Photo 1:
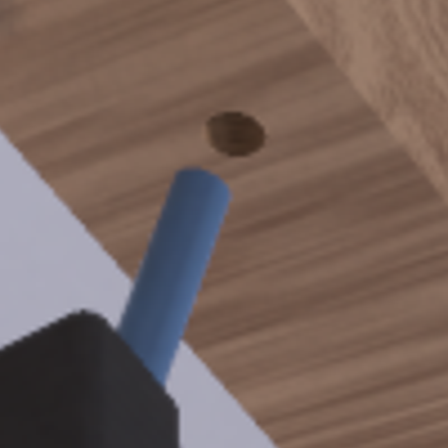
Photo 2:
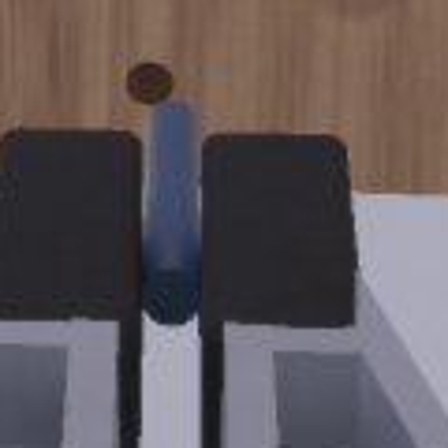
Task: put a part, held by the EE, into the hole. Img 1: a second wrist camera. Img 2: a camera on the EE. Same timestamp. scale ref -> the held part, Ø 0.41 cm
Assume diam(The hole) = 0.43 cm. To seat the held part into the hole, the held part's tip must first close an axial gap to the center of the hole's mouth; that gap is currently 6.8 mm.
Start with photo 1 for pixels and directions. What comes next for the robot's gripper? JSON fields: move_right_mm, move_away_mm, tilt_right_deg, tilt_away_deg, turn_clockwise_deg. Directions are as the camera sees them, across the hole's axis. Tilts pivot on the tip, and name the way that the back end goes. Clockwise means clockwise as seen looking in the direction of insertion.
{"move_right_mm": 1.8, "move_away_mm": 1.5, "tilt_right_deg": 10, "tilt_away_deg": -5, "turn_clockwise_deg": 0}
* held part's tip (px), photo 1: (201, 188)
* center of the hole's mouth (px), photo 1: (234, 134)
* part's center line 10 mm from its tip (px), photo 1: (158, 308)
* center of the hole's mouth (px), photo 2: (149, 83)
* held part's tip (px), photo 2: (172, 123)
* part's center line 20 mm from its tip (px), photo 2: (171, 225)
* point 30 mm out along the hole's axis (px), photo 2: (128, 307)
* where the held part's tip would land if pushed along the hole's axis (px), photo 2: (175, 80)
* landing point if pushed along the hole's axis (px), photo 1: (211, 115)

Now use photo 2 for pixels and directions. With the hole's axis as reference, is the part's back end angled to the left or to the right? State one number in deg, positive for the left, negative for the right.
-1

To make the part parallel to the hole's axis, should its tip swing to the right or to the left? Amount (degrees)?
1° right

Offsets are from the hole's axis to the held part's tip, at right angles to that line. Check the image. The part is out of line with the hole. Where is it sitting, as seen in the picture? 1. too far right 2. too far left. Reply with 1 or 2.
1

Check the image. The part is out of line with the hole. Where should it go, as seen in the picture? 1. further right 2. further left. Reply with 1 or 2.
2
